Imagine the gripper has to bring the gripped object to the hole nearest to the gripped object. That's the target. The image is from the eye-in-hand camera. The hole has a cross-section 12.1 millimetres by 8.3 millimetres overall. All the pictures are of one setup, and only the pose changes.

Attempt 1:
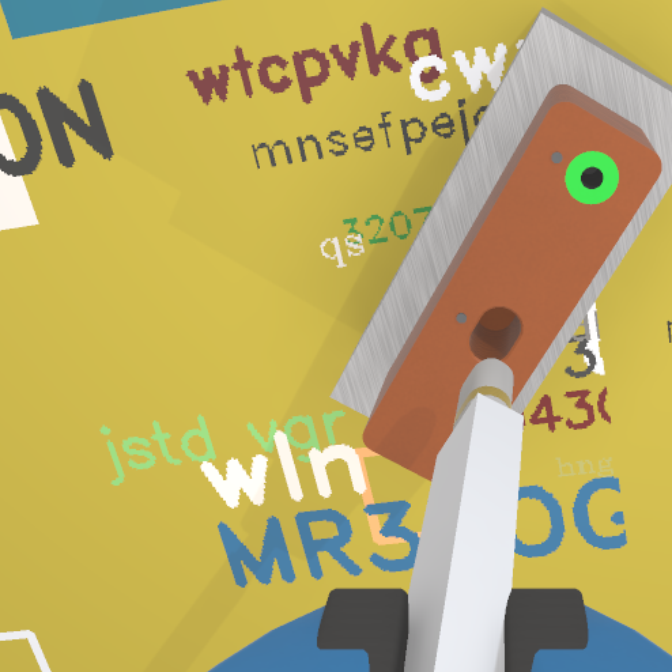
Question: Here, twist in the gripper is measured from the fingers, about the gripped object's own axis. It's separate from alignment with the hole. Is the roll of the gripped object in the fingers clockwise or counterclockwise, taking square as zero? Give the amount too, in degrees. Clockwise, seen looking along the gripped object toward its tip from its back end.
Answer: clockwise, 29 degrees
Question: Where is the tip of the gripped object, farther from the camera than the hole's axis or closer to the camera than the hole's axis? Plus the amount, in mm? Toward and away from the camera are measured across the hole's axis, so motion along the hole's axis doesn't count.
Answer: 0 mm
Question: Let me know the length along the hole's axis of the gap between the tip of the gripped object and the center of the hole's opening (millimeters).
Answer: 20 mm

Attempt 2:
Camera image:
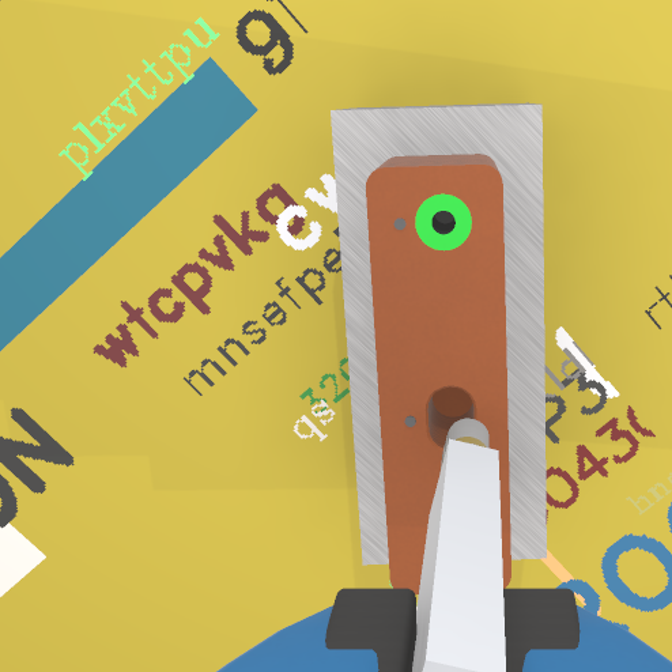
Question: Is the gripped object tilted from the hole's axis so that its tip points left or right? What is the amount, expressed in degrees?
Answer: right, 1 degree
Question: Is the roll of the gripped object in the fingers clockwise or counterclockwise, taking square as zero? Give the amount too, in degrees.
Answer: clockwise, 14 degrees
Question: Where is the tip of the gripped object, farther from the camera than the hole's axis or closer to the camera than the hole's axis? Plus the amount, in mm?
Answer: farther, 4 mm
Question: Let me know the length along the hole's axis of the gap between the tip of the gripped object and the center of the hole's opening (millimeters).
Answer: 2 mm

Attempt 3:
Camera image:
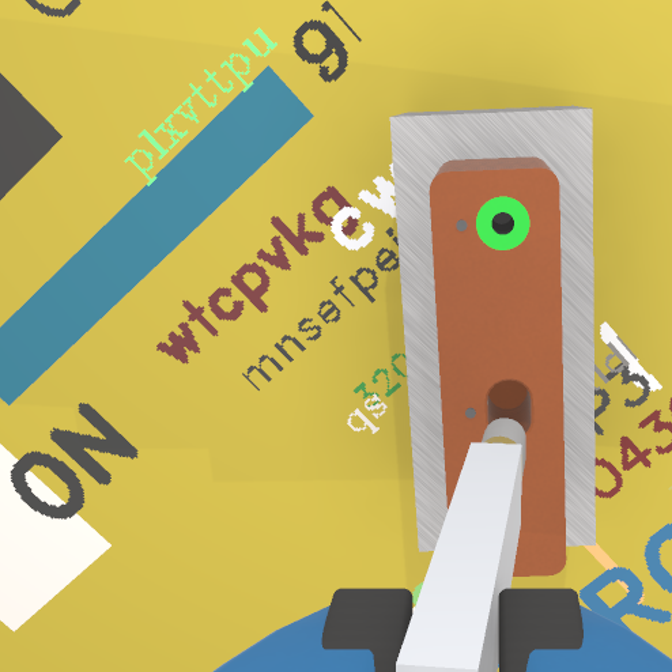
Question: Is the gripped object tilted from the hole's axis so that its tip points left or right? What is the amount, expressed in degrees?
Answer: right, 6 degrees
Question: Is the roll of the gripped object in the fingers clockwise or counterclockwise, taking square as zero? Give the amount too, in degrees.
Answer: 0 degrees
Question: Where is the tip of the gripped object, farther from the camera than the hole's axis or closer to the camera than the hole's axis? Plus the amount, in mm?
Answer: farther, 2 mm
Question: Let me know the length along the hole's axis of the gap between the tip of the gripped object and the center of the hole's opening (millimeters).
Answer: 10 mm

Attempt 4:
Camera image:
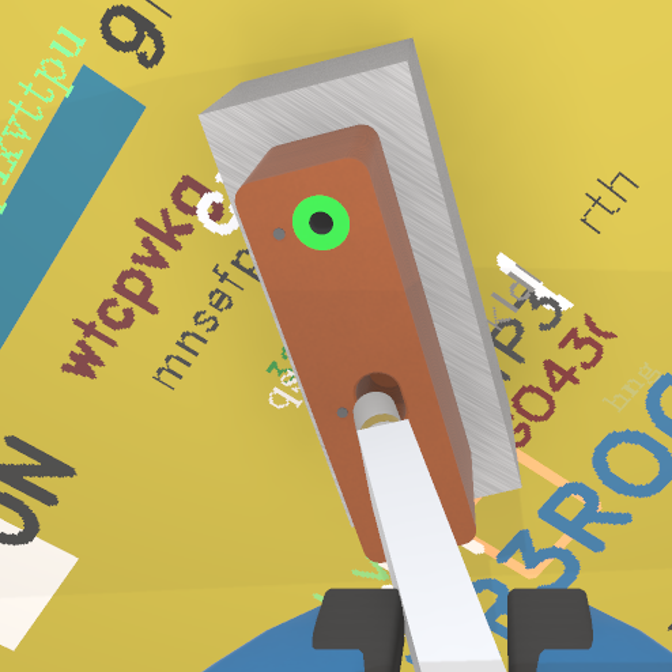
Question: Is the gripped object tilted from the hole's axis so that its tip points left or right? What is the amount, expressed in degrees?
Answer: left, 11 degrees
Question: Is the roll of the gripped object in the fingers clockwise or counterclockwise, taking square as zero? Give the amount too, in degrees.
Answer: counterclockwise, 7 degrees
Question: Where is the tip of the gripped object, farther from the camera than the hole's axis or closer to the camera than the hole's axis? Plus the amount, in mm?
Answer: closer, 2 mm
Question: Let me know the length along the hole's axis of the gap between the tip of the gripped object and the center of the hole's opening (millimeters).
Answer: 8 mm

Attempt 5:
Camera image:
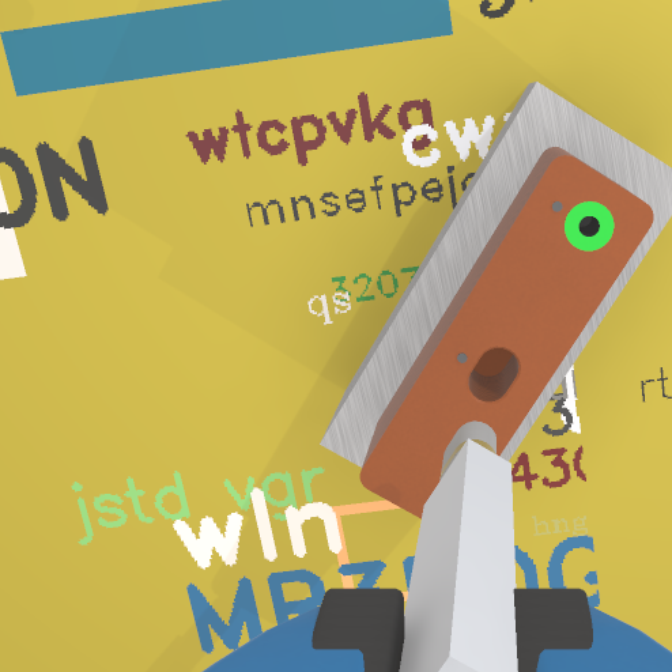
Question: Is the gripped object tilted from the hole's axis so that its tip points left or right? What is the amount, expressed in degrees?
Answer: right, 1 degree
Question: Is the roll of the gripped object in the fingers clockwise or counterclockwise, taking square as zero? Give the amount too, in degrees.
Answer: clockwise, 32 degrees
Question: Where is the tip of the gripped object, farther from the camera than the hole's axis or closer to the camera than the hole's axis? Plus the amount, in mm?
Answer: farther, 6 mm
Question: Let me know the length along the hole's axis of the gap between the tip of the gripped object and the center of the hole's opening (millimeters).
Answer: 24 mm
